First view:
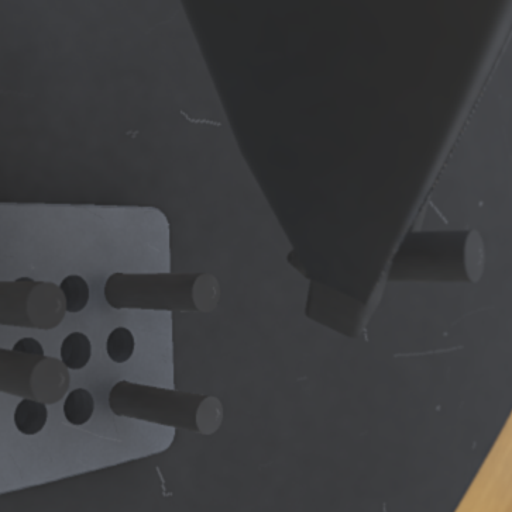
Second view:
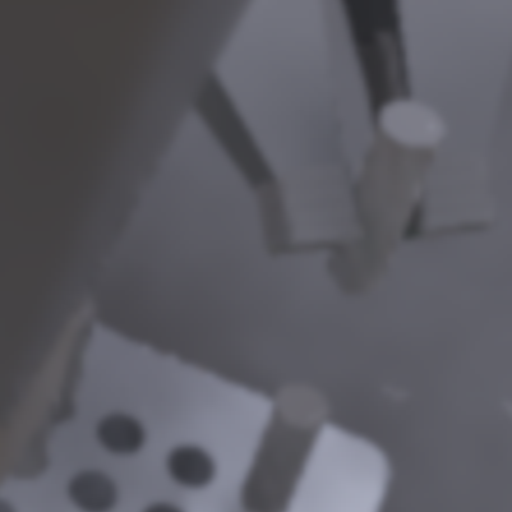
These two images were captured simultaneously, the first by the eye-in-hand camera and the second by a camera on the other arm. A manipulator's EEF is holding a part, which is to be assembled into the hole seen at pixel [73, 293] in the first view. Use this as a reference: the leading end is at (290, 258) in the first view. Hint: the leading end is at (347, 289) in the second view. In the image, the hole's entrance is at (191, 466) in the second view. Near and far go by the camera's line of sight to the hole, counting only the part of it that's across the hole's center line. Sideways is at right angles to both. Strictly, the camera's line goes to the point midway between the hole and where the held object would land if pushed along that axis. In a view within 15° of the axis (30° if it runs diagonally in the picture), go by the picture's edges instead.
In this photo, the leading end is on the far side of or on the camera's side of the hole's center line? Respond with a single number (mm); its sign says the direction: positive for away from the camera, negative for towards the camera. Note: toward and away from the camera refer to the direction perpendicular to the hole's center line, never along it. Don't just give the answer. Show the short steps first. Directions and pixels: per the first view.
The first view: leading end at (290, 258), hole at (73, 293)
The second view: leading end at (347, 289), hole at (191, 466)
Let g be the gap along the axis, d the offset away from the first view's camera, and s the offset downward in the first view
s ≈ -6.4 mm
In the first view it looks 34.1 mm out along the axis: 0.58 g + 0.82 d + 0.03 s = 34.1
In the second view it looks 11.6 mm across the axis (right is positive): 0.99 d - 0.13 s = 11.6
Solving: g = 43.7 mm, d = 10.9 mm
So: 10.9
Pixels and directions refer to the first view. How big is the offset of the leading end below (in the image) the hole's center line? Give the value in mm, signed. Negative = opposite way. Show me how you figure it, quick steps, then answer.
Leading end at (290, 258), hole at (73, 293)
Gap along the axis ≈ 44.3 mm
Pushed straight in, it lands at (117, 261)
Its miss has a component of 32.1 px up in the image
Scale that way ≈ 4.99 px/mm
Offset = 32.1 / 4.99 = 6.4 mm
So: -6.4
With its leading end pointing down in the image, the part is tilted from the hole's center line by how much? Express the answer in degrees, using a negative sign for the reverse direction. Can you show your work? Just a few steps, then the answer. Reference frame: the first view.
Leading end at (290, 258)
30 mm back along its center line: (463, 256)
If it were straight, that would be at (463, 254)
The difference has a component of 1.6 px down in the image
At about 7.32 px/mm, that's 1.6 / 7.32 = 0.2 mm
Its back end leans asin(0.2 / 30) = 0° that way
So: 0
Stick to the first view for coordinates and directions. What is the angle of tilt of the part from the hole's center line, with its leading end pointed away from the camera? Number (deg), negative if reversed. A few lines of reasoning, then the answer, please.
If it were straight, the part would be seen about 53° from end-on
It's seen about 52° from end-on
Its back end leans 53 - 52 = 1° towards the camera, so its leading end points away from the camera
So: 1
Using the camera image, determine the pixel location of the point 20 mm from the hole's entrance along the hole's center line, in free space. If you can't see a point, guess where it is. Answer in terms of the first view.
(140, 296)
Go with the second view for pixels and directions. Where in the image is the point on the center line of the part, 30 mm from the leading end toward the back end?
(408, 133)
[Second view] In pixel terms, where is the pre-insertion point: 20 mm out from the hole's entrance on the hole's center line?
(215, 392)
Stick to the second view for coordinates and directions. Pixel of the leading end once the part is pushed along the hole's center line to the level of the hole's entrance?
(275, 467)
